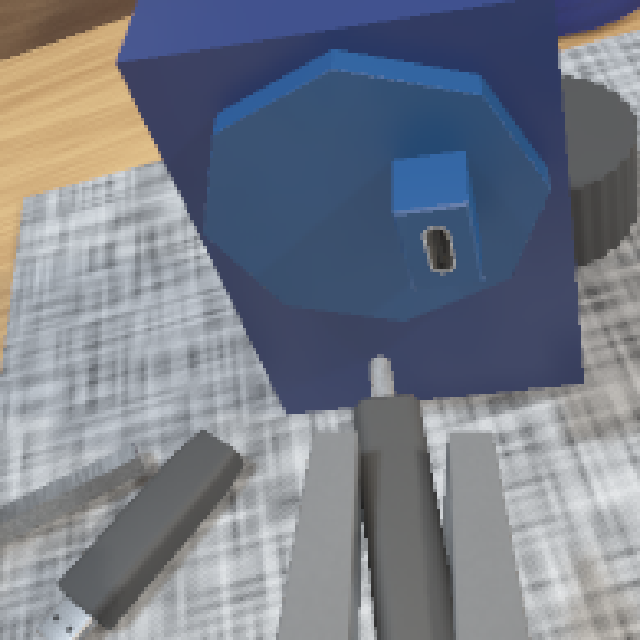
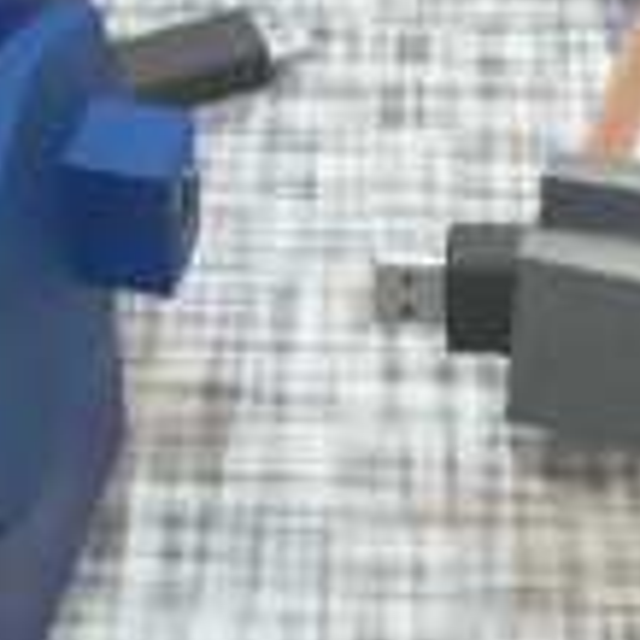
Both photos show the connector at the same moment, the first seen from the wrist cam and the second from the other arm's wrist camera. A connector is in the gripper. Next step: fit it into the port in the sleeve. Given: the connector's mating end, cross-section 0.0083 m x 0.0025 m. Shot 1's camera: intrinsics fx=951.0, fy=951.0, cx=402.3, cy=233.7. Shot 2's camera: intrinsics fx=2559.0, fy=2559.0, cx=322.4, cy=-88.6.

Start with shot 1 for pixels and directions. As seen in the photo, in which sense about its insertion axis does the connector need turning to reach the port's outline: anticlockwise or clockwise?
anticlockwise
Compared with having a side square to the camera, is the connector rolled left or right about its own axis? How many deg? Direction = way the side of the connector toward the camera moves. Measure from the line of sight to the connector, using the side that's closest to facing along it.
right, 4°
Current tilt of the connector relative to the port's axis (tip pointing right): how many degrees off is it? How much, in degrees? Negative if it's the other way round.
-7
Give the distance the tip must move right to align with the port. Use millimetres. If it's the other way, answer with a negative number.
7.8
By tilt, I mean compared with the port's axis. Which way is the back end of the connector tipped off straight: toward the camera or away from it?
The back end is tipped toward the camera.
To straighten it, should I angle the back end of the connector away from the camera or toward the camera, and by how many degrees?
Away from the camera, 3 degrees
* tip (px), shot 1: (380, 377)
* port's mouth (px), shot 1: (439, 250)
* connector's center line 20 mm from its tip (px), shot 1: (400, 524)
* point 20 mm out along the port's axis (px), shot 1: (444, 370)
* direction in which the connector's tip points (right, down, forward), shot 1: [-0.13, -0.67, 0.73]
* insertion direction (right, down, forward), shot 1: [0.00, -0.72, 0.69]
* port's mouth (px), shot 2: (185, 206)
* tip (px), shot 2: (373, 286)
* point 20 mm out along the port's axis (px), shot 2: (383, 237)
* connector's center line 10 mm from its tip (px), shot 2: (479, 289)
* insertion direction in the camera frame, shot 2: [-0.97, -0.13, 0.19]
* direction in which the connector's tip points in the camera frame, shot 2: [-0.99, -0.02, 0.10]
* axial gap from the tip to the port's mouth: 20.8 mm
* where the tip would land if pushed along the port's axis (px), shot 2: (163, 252)
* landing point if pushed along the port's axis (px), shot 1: (382, 252)
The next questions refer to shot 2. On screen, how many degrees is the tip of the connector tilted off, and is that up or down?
7°, down
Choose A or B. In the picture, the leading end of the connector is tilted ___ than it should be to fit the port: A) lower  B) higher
A
